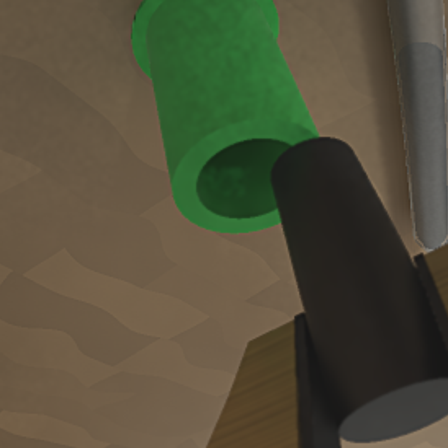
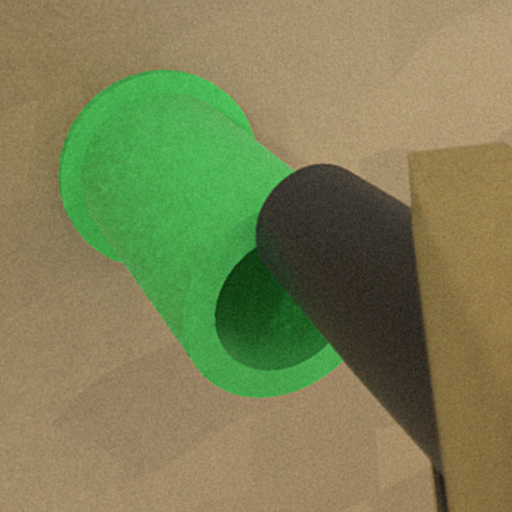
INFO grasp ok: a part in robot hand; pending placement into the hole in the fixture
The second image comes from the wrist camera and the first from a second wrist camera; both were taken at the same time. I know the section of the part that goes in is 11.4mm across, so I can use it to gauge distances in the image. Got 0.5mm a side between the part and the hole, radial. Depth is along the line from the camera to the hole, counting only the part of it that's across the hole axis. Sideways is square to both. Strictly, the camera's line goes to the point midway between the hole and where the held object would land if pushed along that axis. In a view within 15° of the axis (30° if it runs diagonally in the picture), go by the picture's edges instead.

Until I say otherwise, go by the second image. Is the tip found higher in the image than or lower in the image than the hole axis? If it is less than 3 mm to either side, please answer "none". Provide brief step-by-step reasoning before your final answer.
Tip at (313, 224), hole at (286, 303)
Gap along the axis ≈ 0.2 mm
Pushed straight in, it lands at (312, 223)
Its miss has a component of 76.2 px toward the top of the picture
Scale that way ≈ 12.6 px/mm
Offset = 76.2 / 12.6 = 6.0 mm
=> Higher
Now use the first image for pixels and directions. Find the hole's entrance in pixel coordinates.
(251, 180)
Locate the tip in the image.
(313, 170)
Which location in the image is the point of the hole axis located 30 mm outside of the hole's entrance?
(328, 431)
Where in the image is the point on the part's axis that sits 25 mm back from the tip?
(388, 364)
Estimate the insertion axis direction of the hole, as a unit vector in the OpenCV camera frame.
[-0.23, -0.80, 0.55]
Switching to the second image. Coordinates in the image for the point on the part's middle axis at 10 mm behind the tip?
(377, 279)
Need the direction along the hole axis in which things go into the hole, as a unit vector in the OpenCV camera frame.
[-0.44, -0.44, 0.78]
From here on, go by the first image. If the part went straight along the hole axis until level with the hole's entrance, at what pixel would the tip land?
(313, 169)
